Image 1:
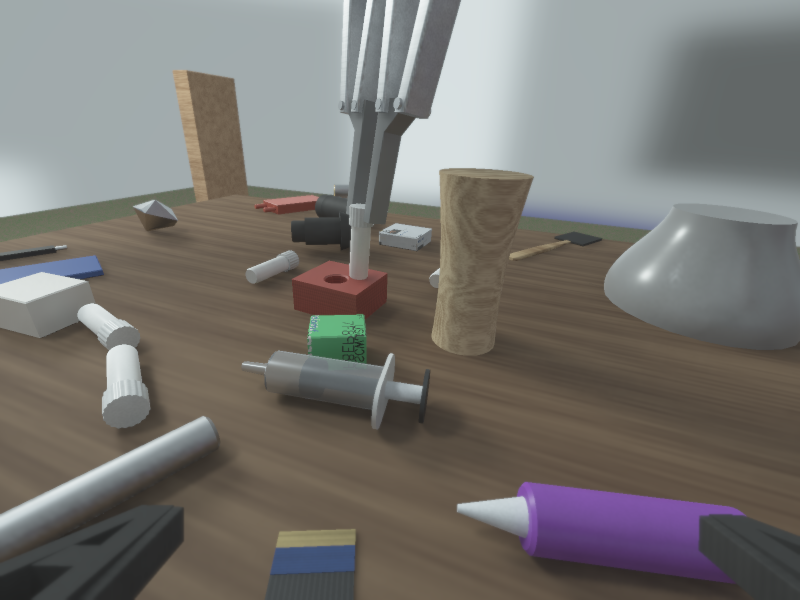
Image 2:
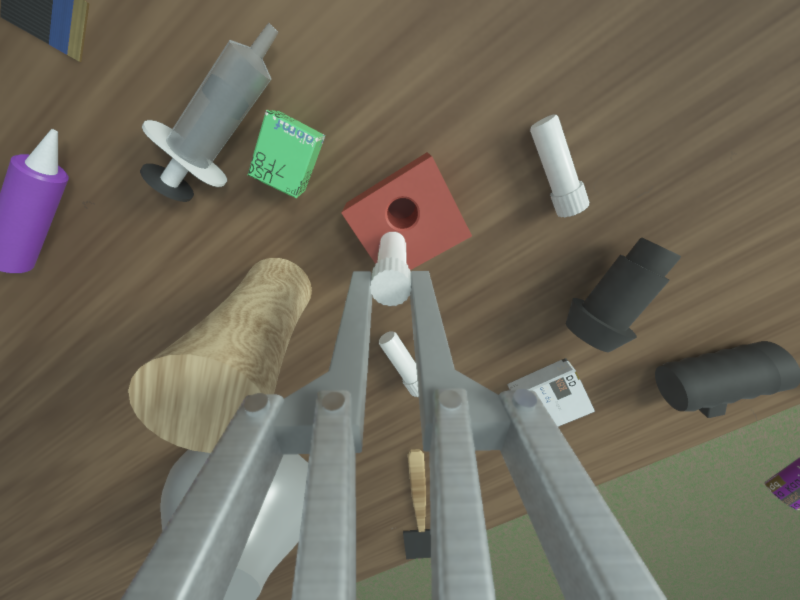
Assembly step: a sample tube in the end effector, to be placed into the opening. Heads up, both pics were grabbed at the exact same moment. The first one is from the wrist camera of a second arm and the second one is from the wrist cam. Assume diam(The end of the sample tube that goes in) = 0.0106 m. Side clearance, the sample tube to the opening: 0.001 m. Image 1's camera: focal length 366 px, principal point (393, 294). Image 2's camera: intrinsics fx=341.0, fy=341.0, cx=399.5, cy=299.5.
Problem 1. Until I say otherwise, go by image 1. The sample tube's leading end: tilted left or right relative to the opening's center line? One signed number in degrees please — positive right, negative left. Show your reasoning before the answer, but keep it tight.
Leading end at (358, 276)
30 mm back along its center line: (361, 224)
If it were straight, that would be at (358, 224)
The difference has a component of 2.9 px right
At about 1.87 px/mm, that's 2.9 / 1.87 = 1.6 mm
Its back end leans asin(1.6 / 30) = 3° that way, so its leading end points left
Final answer: -3
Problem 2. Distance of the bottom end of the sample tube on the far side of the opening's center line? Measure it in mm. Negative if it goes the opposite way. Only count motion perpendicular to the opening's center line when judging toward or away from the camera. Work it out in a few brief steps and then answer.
Image 1: leading end at (358, 276), opening at (336, 278)
Image 2: leading end at (392, 243), opening at (402, 214)
Let g be the gap along the axis, d the offset away from image 1's camera, and s the offset to the right in image 1
s ≈ 12.5 mm
In image 1 it looks 0.9 mm out along the axis: 0.92 g + 0.38 d - 0.01 s = 0.9
In image 2 it looks -5.8 mm across the axis (right is positive): 0.82 d - 0.58 s = -5.8
Solving: g = 0.4 mm, d = 1.8 mm
Final answer: +1.8
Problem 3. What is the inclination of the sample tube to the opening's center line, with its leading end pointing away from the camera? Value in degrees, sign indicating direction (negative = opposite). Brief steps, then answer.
If it were straight, the sample tube would be seen about 68° from end-on
It's seen about 68° from end-on
Its back end leans 68 - 68 = 0°
Final answer: 0
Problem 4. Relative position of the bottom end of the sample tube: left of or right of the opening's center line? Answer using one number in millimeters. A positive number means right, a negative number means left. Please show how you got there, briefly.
Leading end at (358, 276), opening at (336, 278)
Gap along the axis ≈ 0.4 mm
Pushed straight in, it lands at (358, 277)
Its miss has a component of 22.3 px right
Scale that way ≈ 1.78 px/mm
Offset = 22.3 / 1.78 = 12.5 mm
Final answer: +12.5
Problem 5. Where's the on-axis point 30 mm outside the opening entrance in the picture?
(334, 225)
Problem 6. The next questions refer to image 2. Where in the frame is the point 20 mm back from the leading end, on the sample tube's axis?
(391, 262)
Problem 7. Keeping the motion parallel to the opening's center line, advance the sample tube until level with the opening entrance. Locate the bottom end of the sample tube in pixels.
(392, 242)
